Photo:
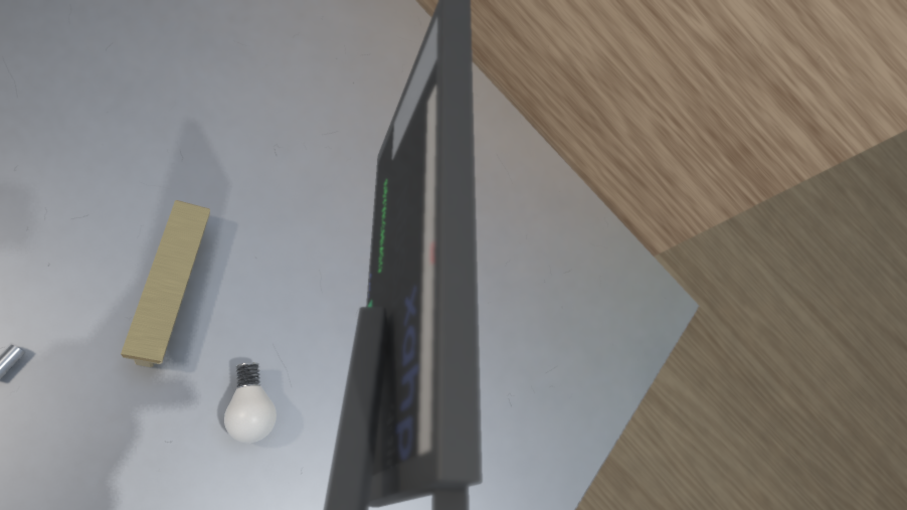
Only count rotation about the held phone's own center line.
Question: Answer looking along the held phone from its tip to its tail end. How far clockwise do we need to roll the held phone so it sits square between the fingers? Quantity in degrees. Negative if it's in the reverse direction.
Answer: 20
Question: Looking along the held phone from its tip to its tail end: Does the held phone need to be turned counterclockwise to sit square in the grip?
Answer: no
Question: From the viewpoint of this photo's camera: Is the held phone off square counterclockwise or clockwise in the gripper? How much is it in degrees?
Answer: clockwise, 20°
